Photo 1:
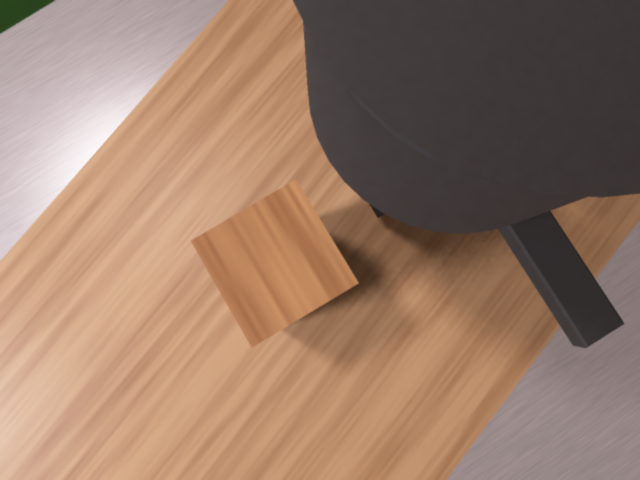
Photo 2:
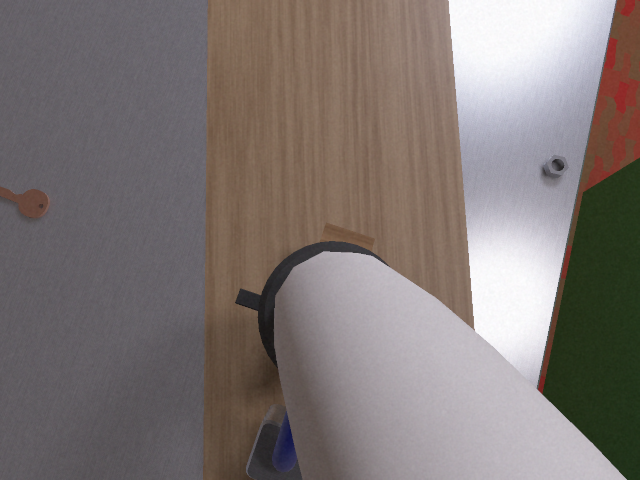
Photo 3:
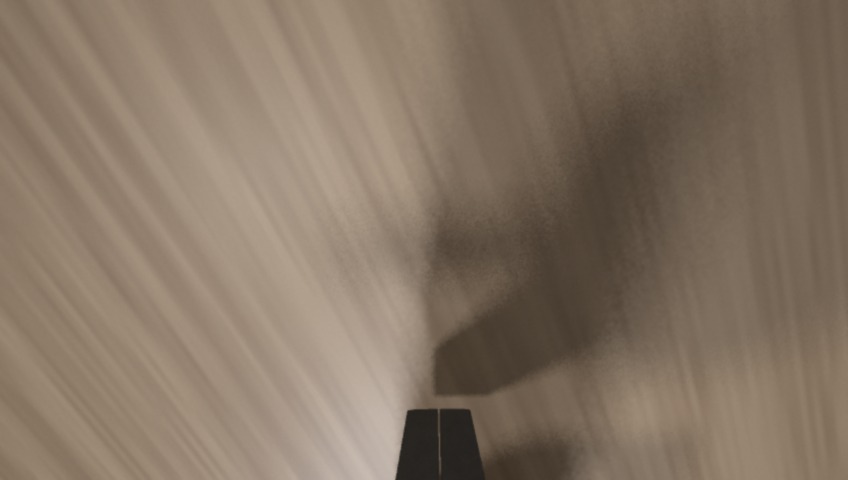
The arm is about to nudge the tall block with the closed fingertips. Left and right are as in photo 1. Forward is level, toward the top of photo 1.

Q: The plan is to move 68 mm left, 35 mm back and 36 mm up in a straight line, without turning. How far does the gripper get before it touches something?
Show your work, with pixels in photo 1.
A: Path of the gripper's tip: (382, 200) to (203, 278)
Height above the table: 12 mm to 48 mm
After 30 mm, a finger hits the tall block at (309, 204).
Answer: About 30 mm
